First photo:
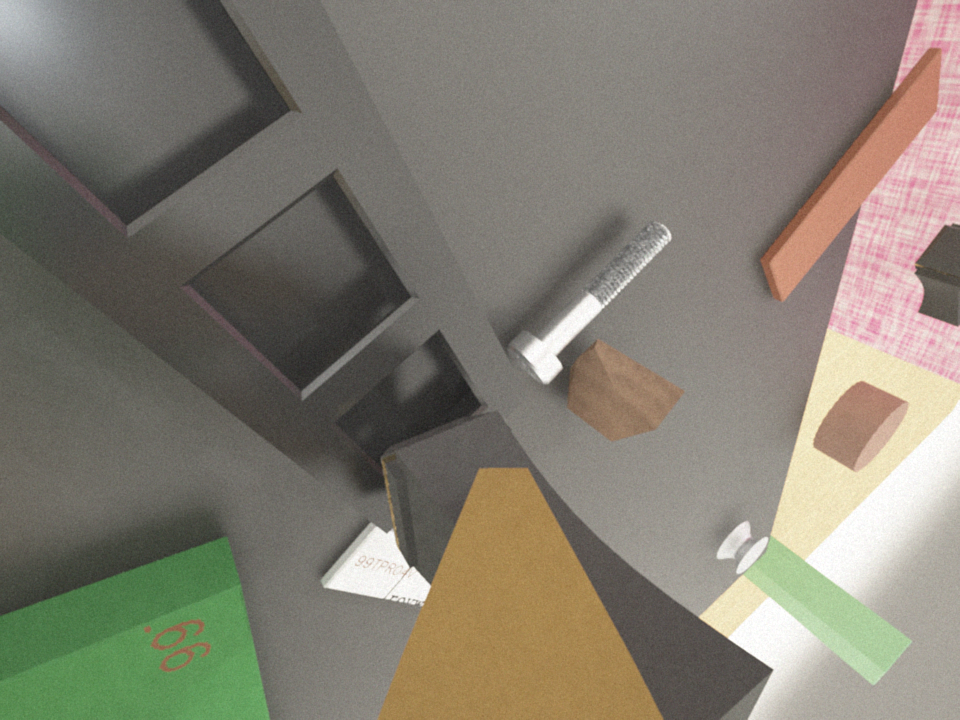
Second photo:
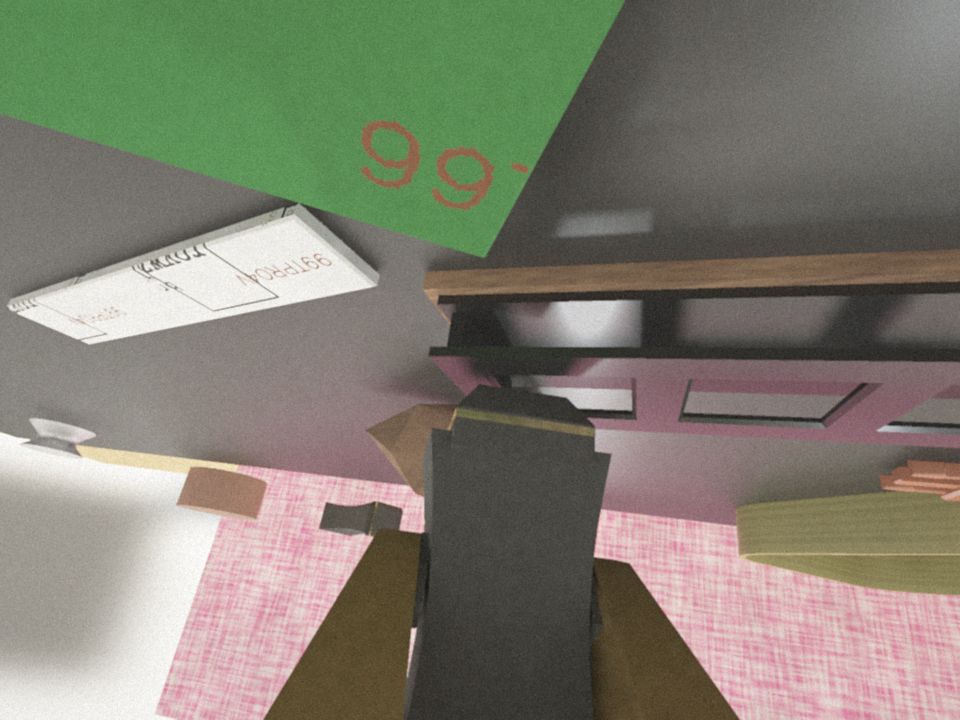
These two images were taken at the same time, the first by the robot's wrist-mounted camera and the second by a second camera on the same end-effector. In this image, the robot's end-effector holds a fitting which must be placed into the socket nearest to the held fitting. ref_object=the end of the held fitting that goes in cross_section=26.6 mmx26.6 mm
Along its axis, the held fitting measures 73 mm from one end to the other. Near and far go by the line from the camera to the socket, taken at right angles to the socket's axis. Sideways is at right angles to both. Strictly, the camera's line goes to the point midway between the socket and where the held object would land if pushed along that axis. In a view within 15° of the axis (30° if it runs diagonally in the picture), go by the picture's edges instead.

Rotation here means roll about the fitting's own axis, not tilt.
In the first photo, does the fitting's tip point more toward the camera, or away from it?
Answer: Away

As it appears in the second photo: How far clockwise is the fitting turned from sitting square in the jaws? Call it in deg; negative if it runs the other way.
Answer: -0.1
